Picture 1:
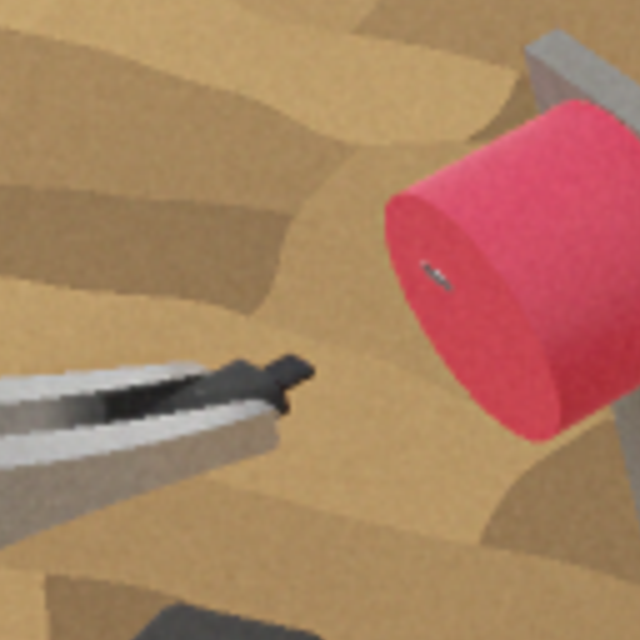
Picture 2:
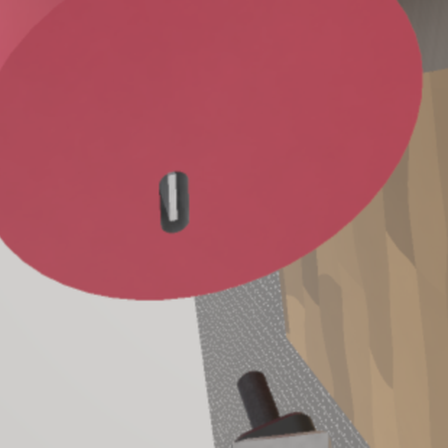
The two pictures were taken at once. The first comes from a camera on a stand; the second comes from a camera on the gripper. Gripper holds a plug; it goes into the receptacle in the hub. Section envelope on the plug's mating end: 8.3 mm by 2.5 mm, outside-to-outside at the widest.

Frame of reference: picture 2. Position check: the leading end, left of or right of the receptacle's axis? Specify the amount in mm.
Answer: right, 1.0 mm

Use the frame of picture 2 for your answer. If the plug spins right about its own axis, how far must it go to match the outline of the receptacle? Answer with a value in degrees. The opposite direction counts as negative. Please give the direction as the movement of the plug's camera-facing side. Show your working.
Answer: Across its leading end, its midline runs from [243, 403] to [270, 391]
Matched to the receptacle, that would run from [242, 401] to [270, 393]
So it's rolled about 13° left
Final answer: 13

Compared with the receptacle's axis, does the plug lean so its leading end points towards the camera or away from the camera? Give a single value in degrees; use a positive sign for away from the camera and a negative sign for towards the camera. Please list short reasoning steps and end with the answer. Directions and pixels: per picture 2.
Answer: If it were straight, the plug would be seen about 56° from end-on
It's seen about 56° from end-on
Its tail end leans 56 - 56 = 0°
Final answer: 0

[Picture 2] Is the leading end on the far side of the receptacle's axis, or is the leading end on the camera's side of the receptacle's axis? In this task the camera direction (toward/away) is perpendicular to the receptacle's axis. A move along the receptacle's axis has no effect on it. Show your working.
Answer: Picture 2: leading end at [256, 397], receptacle at [174, 202]
Picture 1: leading end at [303, 363], receptacle at [437, 277]
Let g be the gap along the axis, d the offset away from picture 2's camera, and s the offset to the right in picture 2
s ≈ 1.0 mm
In picture 2 it looks 18.4 mm out along the axis: 0.71 g + 0.71 d = 18.4
In picture 1 it looks 25.5 mm out along the axis: 0.94 g + 0.29 d + 0.16 s = 25.5
Solving: g = 27.4 mm, d = -1.5 mm
Final answer: camera's side

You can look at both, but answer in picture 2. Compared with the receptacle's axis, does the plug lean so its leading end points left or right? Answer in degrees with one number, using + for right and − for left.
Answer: 0

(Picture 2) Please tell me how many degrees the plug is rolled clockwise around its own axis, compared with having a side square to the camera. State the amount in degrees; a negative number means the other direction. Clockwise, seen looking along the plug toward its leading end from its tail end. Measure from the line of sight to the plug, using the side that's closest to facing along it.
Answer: 0

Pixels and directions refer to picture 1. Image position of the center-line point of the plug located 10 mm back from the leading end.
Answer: [250, 392]

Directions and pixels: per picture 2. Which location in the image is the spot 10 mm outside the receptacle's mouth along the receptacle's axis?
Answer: [198, 269]

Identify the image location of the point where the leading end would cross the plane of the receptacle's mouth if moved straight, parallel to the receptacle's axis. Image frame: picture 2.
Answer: [180, 191]

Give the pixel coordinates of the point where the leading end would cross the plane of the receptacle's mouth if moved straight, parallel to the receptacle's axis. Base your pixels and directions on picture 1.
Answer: [443, 284]

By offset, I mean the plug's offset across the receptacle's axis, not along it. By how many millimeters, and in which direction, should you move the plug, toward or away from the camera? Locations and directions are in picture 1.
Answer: 0.6 mm away from the camera

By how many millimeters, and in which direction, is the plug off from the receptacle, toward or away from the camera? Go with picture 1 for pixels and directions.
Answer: 0.6 mm toward the camera
